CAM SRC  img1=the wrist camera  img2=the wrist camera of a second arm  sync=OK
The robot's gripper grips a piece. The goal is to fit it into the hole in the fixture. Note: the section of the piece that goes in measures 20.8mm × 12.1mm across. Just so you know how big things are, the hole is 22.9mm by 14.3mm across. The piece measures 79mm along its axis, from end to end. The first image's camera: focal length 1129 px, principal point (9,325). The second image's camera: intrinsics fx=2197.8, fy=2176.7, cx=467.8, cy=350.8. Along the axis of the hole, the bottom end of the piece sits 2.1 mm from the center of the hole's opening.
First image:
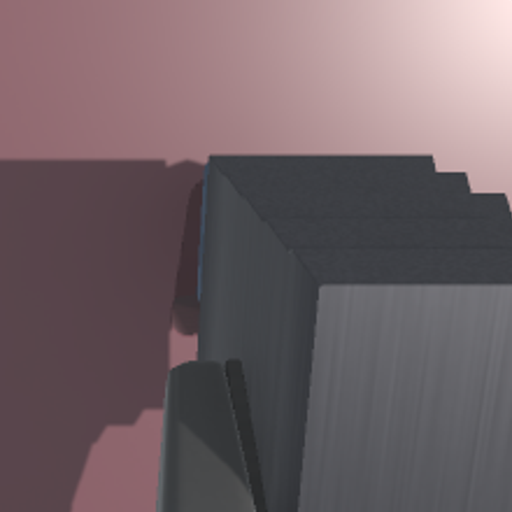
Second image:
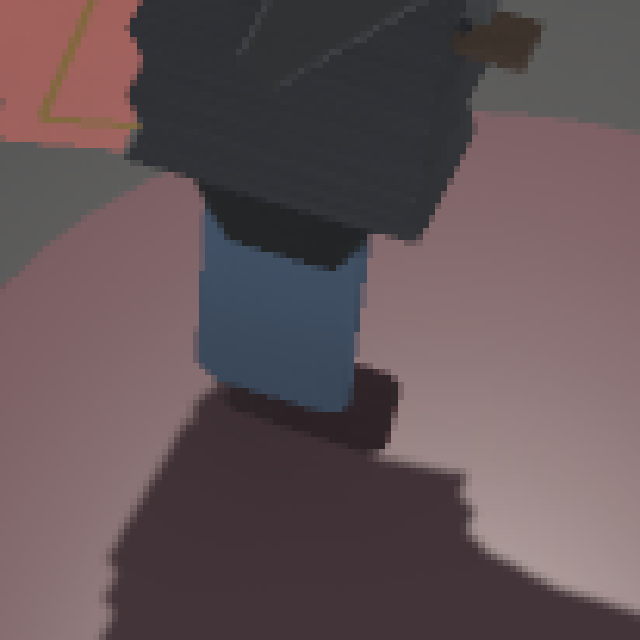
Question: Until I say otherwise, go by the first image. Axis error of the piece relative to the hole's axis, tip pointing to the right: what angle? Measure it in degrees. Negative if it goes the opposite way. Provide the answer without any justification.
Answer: -1
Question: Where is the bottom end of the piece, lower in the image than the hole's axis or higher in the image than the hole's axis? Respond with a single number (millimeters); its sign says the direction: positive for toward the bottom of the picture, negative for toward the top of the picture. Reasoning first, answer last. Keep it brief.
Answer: Tip at (240,228), hole at (230,263)
Gap along the axis ≈ 2.1 mm
Pushed straight in, it lands at (237,226)
Its miss has a component of 36.9 px toward the top of the picture
Scale that way ≈ 6.87 px/mm
Offset = 36.9 / 6.87 = 5.4 mm
So: -5.4
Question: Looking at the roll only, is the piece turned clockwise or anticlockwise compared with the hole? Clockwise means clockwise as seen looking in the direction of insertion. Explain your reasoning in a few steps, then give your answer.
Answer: Across its tip, its midline runs from (203,228) to (277,228)
Matched to the hole, that would run from (203,224) to (277,232)
So it's rolled about 7° anticlockwise
So: anticlockwise
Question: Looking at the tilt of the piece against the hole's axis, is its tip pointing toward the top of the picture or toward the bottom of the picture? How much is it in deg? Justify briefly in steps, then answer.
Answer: Tip at (240,228)
50 mm back along its center line: (337,353)
If it were straight, that would be at (332,307)
The difference has a component of 47.2 px toward the bottom of the picture
At about 9.79 px/mm, that's 47.2 / 9.79 = 4.8 mm
Its rear end leans asin(4.8 / 50) = 6° that way, so its tip points toward the top of the picture
So: up, 6 deg
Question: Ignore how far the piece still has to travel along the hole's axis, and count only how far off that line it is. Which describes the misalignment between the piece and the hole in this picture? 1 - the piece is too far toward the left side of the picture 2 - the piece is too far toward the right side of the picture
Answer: 2
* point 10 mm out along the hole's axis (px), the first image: (243,276)
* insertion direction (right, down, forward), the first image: [0.02, -0.24, 0.97]
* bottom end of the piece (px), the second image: (284,369)
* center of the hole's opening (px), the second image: (321,394)
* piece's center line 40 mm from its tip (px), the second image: (306,127)
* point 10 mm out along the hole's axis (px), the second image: (320,337)
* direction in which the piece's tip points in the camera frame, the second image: [-0.12, 0.72, 0.69]
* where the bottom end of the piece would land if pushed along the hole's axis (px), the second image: (284,381)
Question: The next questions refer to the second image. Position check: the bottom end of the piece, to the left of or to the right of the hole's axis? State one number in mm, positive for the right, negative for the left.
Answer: -4.7
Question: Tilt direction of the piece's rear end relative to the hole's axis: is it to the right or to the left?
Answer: right
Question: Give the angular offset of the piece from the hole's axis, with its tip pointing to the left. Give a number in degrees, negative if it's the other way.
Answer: +5
